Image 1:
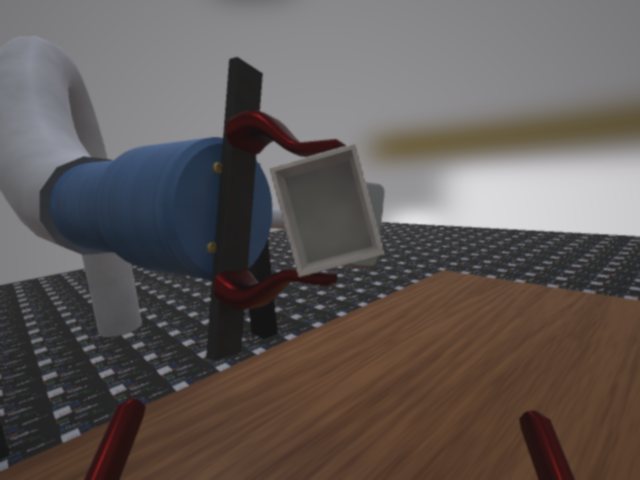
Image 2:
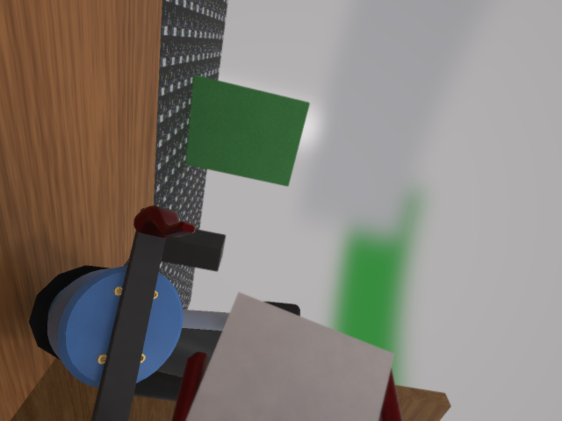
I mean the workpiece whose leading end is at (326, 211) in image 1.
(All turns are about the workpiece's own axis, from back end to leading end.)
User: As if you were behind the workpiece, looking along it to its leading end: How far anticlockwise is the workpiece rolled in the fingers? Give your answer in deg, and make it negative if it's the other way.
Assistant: -19
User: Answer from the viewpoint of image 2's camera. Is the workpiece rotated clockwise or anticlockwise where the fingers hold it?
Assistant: Clockwise
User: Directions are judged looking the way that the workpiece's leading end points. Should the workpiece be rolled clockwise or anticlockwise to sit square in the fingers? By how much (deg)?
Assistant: Anticlockwise, 19°
